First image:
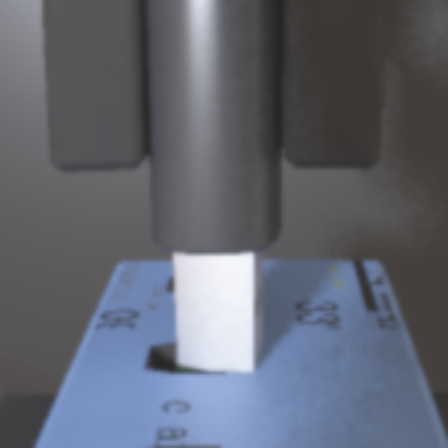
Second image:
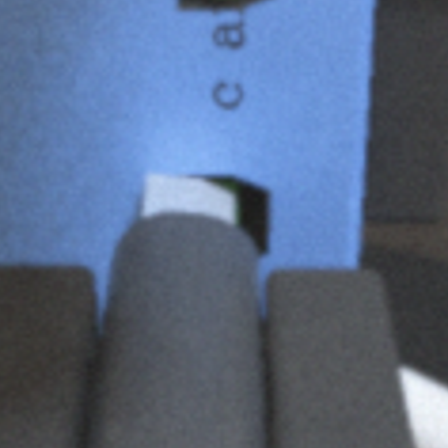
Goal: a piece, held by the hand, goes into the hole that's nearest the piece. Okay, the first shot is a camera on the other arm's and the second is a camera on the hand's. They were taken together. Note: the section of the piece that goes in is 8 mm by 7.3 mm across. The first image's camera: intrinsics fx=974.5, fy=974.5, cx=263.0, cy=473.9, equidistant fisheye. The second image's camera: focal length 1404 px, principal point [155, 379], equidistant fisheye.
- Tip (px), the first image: [220, 356]
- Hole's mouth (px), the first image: [187, 356]
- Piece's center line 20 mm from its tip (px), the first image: [217, 153]
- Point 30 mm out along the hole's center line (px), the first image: [179, 46]
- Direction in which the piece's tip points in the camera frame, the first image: [0.00, 0.87, 0.49]
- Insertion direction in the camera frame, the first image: [0.00, 0.87, 0.49]
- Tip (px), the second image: [185, 219]
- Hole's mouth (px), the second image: [223, 221]
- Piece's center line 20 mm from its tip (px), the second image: [180, 337]
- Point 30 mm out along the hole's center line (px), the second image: [225, 415]
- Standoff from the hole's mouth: 0.2 mm
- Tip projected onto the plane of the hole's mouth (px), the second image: [185, 218]
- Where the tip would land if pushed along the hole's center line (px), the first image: [220, 357]
